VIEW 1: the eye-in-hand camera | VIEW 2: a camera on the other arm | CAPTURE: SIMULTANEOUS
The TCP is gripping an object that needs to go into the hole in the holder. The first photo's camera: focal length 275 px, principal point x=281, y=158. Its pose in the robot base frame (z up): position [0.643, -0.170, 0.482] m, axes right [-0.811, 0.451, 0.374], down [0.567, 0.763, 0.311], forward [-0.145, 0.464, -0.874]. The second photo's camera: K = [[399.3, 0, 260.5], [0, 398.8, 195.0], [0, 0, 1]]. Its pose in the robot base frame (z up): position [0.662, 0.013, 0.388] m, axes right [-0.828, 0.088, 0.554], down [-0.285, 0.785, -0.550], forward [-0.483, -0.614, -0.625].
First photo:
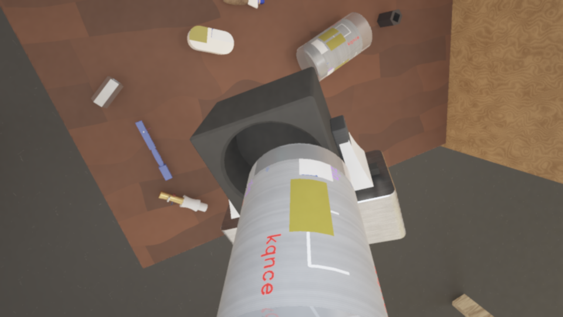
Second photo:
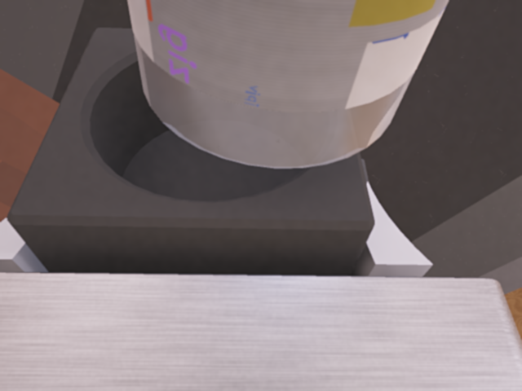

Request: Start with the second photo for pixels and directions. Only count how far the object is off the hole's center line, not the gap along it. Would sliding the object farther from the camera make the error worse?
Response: No
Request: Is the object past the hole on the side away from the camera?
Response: No
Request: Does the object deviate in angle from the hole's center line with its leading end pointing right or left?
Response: left
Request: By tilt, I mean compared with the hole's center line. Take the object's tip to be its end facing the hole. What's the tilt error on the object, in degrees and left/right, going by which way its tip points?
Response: 3° left
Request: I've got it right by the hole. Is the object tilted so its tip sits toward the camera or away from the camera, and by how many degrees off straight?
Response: Tip away from the camera, 2°
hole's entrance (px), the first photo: x=274, y=170
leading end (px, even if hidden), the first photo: x=299, y=185
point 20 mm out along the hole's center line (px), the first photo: x=270, y=190
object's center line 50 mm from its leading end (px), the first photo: x=300, y=253
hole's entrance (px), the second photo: x=212, y=102
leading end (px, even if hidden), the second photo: x=270, y=79
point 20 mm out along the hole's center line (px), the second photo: x=207, y=39
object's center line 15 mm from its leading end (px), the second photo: x=278, y=24
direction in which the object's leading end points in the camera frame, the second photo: [-0.09, 0.60, 0.80]
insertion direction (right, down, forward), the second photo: [-0.04, 0.62, 0.78]
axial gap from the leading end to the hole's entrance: 13 mm
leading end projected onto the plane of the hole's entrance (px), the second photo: x=267, y=119
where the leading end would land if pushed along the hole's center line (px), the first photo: x=300, y=172
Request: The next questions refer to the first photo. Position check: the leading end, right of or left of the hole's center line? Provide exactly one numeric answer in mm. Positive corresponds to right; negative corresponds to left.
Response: 17
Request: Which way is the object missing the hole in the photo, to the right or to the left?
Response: It's missing it to the right.
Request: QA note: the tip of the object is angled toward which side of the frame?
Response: Left
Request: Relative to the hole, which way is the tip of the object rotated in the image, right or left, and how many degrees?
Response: Left, 3 degrees
